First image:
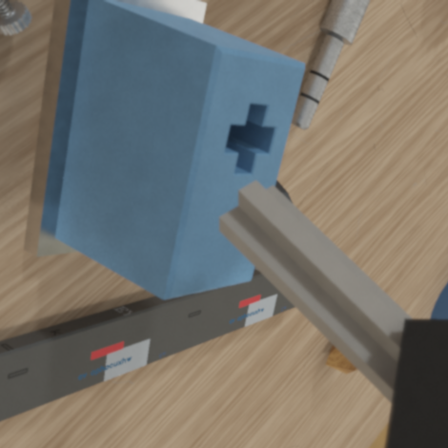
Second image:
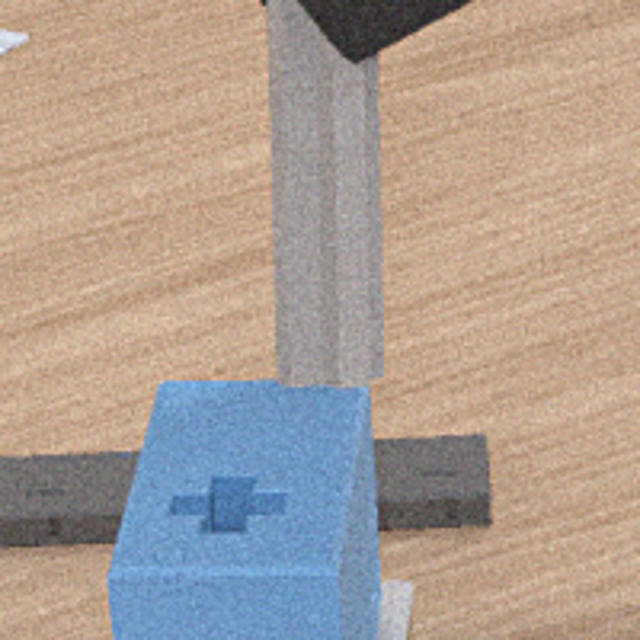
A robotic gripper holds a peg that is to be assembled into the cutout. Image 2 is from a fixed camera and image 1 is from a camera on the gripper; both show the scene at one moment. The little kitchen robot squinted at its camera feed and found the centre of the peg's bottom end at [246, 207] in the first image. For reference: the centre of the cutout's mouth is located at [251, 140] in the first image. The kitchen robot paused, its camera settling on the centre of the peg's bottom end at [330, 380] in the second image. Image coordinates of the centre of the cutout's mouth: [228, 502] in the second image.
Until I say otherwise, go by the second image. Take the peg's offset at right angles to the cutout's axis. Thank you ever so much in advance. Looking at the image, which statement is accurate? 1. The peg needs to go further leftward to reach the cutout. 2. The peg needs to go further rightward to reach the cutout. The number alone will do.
1
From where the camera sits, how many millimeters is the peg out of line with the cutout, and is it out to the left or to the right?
14.8 mm, to the right
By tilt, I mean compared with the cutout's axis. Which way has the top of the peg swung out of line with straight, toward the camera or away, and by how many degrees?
Away from the camera, 17.4°
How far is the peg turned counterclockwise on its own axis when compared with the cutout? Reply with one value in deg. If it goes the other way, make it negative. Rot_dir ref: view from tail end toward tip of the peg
32.9
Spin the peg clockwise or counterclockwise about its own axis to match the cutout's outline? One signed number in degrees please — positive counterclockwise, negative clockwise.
-32.9
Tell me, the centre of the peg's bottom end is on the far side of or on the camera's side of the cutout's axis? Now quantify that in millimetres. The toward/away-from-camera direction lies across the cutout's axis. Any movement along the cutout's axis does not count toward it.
7.9 mm to the far side
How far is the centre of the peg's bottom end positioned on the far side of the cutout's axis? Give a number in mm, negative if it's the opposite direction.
7.9
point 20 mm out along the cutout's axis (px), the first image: [324, 173]
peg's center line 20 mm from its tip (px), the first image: [313, 272]
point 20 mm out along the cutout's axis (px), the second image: [216, 367]
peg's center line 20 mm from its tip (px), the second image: [327, 229]
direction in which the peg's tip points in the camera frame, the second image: [0.03, 0.96, 0.27]
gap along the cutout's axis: 12.8 mm
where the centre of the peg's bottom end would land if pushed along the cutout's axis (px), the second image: [336, 466]
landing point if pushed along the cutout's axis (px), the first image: [199, 184]
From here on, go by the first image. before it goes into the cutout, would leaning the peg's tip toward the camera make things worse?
yes
